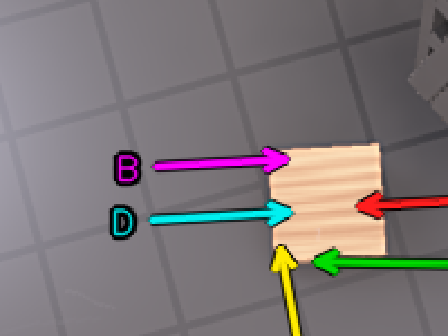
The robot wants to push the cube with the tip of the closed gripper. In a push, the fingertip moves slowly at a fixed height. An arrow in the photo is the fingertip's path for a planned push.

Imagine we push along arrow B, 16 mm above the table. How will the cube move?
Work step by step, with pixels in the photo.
The push goes from (156, 166) to (284, 159).
In the photo, it goes mostly right.
The center of mass is at (324, 208).
The push's line passes above the center of mass.
Pushing right, above the center of mass, turns it clockwise.
Answer: It slides, and turns clockwise by about 45° (seen from above).
